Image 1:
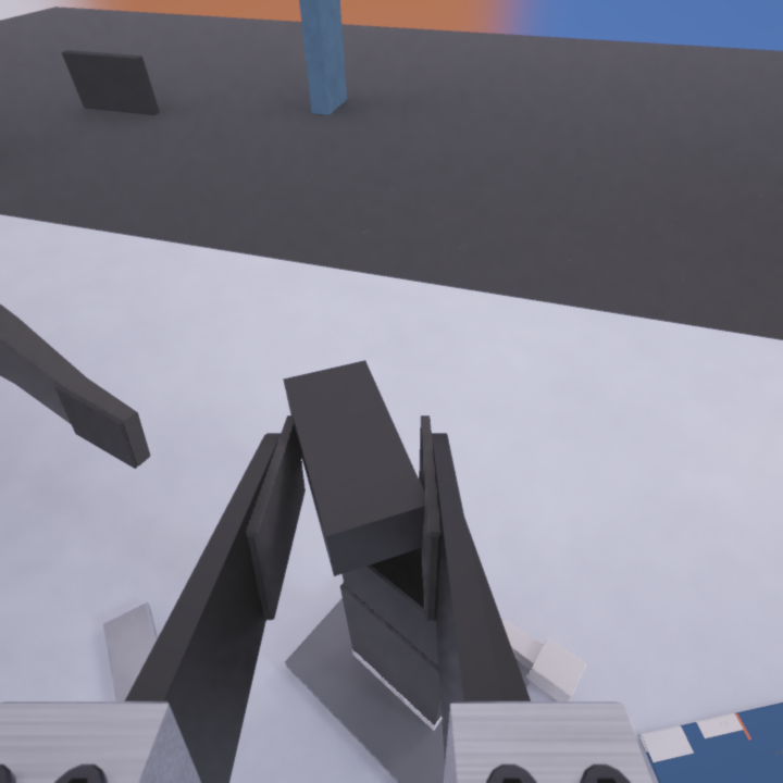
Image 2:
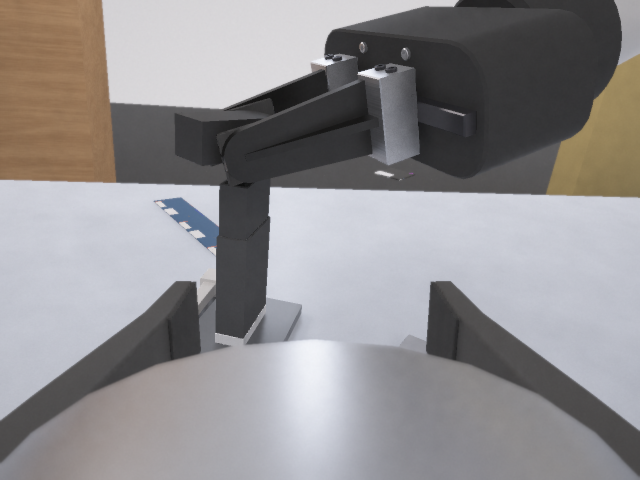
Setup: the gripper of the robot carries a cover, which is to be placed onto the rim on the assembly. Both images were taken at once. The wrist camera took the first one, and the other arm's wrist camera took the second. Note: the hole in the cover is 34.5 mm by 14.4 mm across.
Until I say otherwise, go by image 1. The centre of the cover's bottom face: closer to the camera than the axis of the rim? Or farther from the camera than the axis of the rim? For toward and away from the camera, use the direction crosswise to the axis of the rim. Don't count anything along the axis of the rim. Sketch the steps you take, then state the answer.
Image 1: leading end at (353, 481), rim at (408, 563)
Image 2: leading end at (228, 156), rim at (246, 176)
Let g be the gap along the axis, d the offset away from image 1's camera, and s the offset to the right in image 1
s ≈ -11.4 mm
In image 1 it looks 16.6 mm out along the axis: 0.42 g + 0.9 d + 0.1 s = 16.6
In image 2 it looks 8.2 mm out along the axis: 0.96 g - 0.12 d + 0.26 s = 8.2
Solving: g = 13.3 mm, d = 13.5 mm
Answer: farther

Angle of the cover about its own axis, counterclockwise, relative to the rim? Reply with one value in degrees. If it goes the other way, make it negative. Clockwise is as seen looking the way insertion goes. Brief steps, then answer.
Across its leading end, its midline runs from (311, 493) to (393, 470)
Matched to the rim, that would run from (322, 510) to (380, 455)
So it's rolled about 31° clockwise
Answer: -31

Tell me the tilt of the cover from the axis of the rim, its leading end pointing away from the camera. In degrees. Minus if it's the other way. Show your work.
If it were straight, the cover would be seen about 34° from end-on
It's seen about 33° from end-on
Its upper end leans 34 - 33 = 1° closer to the camera, so its leading end points farther from the camera
Answer: +1

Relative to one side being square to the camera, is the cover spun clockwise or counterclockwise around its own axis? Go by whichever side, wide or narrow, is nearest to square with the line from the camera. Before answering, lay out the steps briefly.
Across its leading end, its midline runs from (311, 493) to (393, 470)
Square to the camera, that would run from (310, 486) to (395, 477)
So it's rolled about 12° counterclockwise
Answer: counterclockwise

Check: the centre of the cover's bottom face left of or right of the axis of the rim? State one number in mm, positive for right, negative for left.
-11.4

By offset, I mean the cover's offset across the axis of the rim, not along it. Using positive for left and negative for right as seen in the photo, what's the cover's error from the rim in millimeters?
+11.4 mm

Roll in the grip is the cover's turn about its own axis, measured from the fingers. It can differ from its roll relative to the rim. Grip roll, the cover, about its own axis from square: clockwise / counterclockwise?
counterclockwise

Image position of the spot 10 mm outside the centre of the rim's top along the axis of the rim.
(409, 542)

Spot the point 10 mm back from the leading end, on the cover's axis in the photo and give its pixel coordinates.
(350, 455)

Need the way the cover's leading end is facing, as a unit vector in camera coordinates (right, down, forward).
[-0.02, 0.68, 0.73]

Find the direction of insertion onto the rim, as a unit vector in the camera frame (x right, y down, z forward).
[0.00, 0.70, 0.72]

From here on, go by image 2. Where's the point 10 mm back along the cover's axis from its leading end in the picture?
(229, 131)

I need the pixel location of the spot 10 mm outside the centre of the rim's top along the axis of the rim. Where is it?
(247, 155)

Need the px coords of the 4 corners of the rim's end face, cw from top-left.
(219, 184), (246, 166), (271, 169), (247, 188)

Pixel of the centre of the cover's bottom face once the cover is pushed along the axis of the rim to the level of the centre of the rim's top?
(228, 186)

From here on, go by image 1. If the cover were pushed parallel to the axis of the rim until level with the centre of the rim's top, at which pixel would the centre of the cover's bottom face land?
(356, 513)
